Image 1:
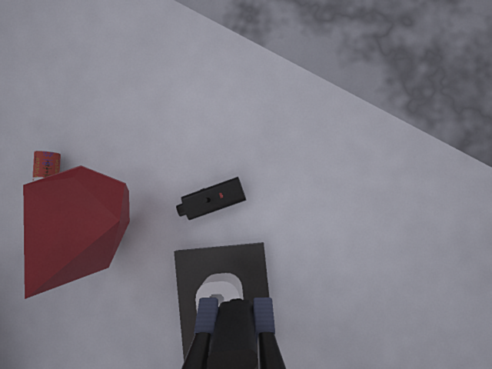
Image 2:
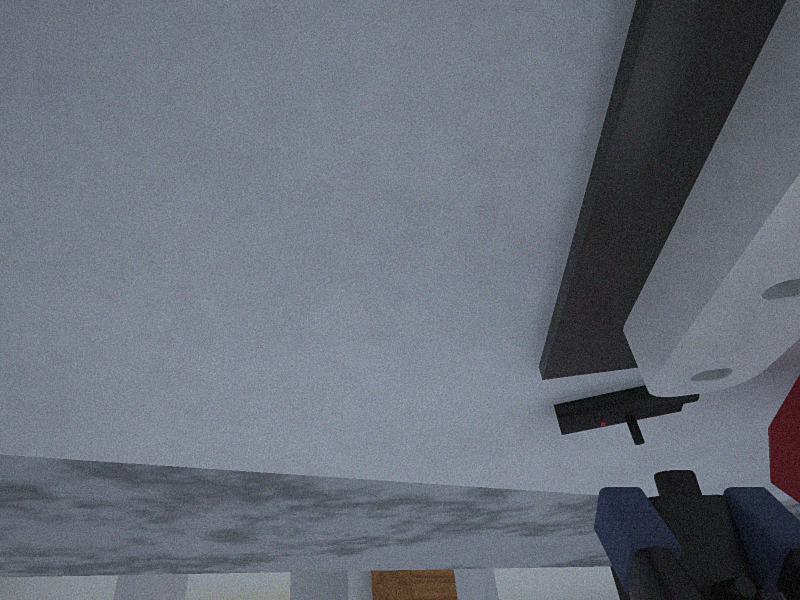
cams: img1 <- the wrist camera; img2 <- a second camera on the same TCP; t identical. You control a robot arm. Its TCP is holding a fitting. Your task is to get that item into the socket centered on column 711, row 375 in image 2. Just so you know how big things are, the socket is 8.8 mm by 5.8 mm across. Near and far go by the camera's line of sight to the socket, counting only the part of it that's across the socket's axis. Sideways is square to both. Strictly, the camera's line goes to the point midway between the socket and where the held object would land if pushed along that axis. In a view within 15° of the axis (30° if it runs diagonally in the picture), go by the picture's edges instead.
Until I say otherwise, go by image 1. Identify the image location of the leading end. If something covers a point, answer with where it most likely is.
(236, 303)
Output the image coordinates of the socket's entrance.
(216, 299)
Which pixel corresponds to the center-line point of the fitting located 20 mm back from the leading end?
(234, 323)
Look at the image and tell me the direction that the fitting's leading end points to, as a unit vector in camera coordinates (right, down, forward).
[-0.02, 0.03, 1.00]
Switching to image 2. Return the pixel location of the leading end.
(673, 473)
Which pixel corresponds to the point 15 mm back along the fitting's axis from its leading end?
(698, 552)
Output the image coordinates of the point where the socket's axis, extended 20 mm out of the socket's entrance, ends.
(756, 464)
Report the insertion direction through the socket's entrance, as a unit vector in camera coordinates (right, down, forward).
[-0.09, -0.81, 0.58]
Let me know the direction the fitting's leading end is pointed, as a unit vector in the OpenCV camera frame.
[0.00, -0.81, 0.58]
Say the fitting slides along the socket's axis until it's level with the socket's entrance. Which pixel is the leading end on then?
(640, 392)
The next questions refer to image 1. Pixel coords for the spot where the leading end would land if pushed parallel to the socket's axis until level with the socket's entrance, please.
(240, 289)
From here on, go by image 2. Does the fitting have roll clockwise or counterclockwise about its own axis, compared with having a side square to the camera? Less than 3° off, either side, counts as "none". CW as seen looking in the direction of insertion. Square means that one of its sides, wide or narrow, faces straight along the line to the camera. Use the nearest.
clockwise
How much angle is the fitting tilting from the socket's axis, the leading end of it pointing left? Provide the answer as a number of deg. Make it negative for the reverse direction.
-4.2
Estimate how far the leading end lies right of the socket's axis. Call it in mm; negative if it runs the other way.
-15.0
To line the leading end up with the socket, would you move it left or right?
right
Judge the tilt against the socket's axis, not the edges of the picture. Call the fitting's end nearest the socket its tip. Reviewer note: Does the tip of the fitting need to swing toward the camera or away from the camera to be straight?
The tip needs to swing 3.2° toward the camera.
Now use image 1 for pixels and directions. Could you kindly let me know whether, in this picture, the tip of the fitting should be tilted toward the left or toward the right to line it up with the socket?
The tip should be tilted toward the right.
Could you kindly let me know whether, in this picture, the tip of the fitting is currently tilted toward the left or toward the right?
The tip is tilted toward the left.
